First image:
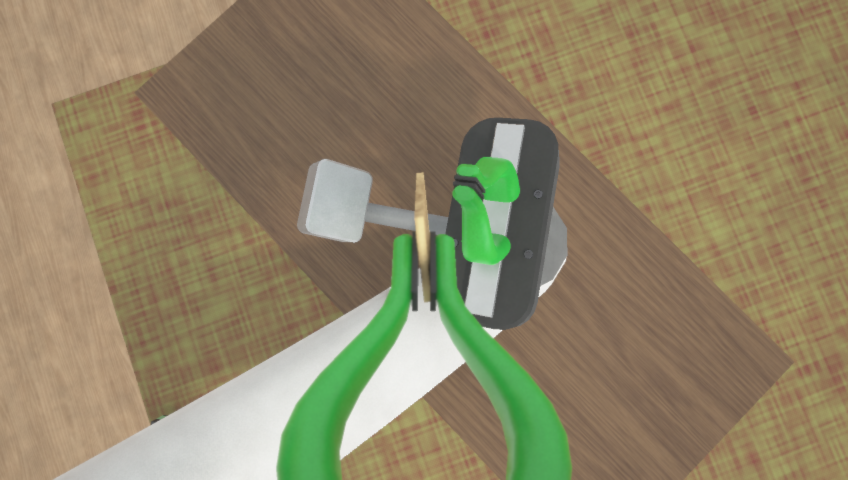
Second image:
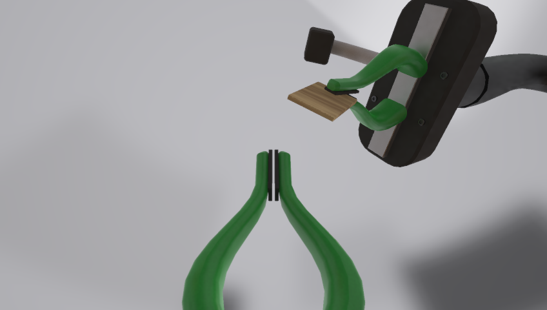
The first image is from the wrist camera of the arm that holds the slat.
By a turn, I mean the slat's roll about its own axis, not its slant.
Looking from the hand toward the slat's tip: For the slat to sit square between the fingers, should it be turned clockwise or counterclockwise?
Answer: Clockwise
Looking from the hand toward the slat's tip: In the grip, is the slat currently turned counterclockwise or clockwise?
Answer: Counterclockwise
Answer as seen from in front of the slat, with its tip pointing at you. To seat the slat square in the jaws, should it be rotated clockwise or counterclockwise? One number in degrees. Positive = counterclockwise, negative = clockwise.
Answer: +5
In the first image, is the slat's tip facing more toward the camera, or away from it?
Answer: Away
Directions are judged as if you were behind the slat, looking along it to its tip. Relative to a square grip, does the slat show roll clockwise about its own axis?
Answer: No
